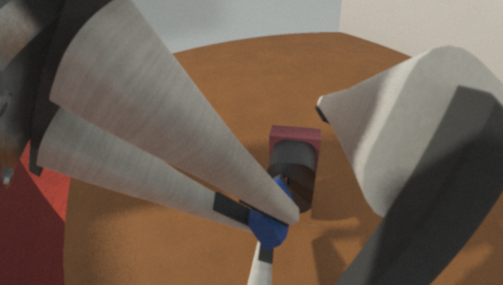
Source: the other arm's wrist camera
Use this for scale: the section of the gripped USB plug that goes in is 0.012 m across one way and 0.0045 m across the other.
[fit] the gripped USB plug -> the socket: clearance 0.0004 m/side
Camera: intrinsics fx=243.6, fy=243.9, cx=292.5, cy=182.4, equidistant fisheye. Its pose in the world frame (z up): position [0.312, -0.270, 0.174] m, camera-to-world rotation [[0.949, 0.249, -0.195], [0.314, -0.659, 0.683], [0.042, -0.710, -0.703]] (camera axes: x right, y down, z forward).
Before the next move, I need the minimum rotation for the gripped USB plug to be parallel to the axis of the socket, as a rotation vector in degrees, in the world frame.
[23, 5, 2]

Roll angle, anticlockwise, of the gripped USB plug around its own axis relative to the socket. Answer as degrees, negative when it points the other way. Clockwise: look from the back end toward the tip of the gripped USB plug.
+33

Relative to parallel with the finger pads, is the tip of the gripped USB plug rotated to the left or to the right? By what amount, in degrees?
14° left

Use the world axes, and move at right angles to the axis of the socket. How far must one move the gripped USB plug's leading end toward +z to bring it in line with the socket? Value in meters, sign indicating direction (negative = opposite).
-0.0033

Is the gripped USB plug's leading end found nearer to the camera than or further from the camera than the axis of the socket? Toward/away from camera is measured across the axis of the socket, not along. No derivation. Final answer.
nearer

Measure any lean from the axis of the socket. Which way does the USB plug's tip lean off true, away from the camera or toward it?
Away

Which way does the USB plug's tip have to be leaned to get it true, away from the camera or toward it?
Toward

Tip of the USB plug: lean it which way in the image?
Left

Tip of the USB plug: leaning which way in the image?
Right

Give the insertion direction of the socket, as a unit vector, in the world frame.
[-0.23, 0.97, 0.00]

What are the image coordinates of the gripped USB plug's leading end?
(283, 185)

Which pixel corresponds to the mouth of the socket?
(284, 184)

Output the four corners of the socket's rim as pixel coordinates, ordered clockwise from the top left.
(279, 176), (289, 176), (288, 193), (279, 192)

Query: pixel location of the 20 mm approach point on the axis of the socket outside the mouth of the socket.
(279, 213)

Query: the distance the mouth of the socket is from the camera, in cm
13.4 cm

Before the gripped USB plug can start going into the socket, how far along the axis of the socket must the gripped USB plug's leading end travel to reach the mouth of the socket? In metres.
0.0034 m

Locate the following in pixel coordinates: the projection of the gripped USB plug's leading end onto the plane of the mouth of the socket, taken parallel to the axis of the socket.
(284, 180)

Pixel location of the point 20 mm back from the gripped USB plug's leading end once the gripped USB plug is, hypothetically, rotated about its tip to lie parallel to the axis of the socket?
(278, 214)

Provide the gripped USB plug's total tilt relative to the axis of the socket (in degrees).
23
